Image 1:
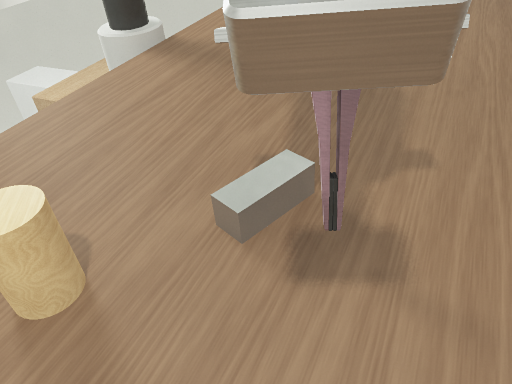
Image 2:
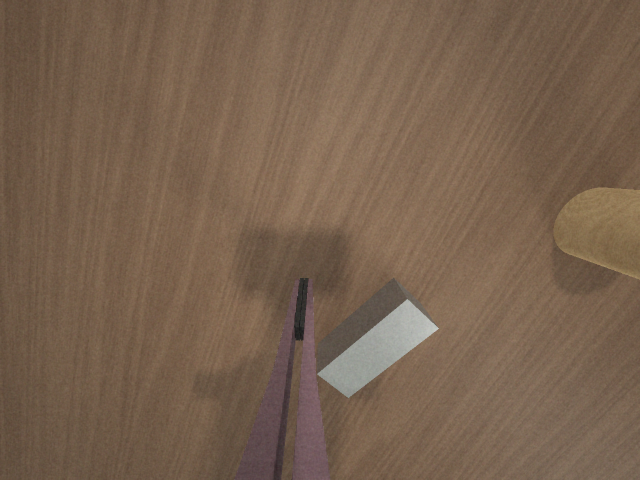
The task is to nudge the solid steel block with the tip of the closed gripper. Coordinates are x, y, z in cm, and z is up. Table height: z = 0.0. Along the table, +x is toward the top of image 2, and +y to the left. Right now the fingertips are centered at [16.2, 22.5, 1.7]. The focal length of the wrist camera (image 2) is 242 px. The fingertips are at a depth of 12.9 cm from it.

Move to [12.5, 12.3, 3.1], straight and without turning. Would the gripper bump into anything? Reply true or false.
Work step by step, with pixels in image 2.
Path of the gripper's tip: [304, 284] to [502, 363]
Height above the table: 1.7 cm to 3.1 cm
After 3.7 cm, a finger hits the solid steel block at [378, 323].
Answer: true

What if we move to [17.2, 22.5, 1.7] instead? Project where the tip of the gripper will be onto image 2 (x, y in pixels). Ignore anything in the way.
[304, 266]
